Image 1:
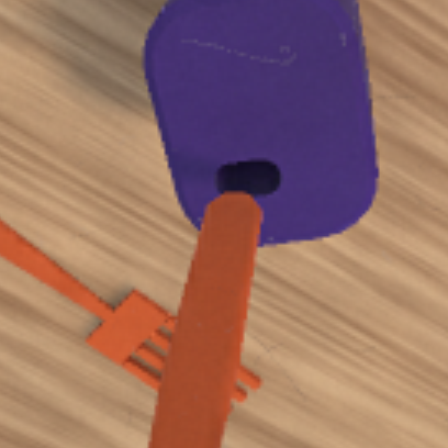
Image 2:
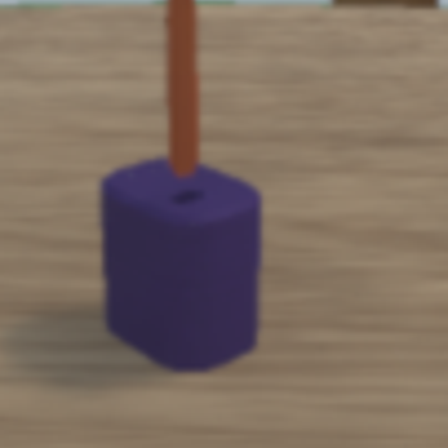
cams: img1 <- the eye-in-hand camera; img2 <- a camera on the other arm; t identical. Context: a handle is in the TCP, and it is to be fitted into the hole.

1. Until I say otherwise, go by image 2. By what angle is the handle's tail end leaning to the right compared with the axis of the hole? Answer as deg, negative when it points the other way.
-0.1
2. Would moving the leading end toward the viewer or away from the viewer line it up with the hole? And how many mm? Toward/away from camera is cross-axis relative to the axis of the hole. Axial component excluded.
away, 0.7 mm
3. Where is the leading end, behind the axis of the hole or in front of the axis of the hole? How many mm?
in front, 0.7 mm
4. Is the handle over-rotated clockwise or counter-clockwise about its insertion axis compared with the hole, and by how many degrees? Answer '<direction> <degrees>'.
clockwise 13.0
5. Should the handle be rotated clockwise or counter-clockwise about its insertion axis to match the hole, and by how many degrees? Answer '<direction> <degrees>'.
counter-clockwise 13.0
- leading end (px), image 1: [236, 199]
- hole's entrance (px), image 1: [247, 179]
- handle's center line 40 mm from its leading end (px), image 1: [199, 374]
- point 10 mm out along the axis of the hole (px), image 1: [241, 210]
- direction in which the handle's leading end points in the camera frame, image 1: [0.05, -0.42, 0.91]
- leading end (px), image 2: [184, 174]
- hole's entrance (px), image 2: [187, 196]
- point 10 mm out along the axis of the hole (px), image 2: [187, 159]
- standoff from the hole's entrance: 6.4 mm
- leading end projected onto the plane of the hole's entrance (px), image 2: [184, 197]
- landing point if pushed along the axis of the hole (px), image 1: [240, 180]
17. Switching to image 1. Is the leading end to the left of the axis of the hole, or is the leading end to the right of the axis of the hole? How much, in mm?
left, 1.0 mm
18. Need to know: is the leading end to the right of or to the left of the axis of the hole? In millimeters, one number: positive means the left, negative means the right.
1.0
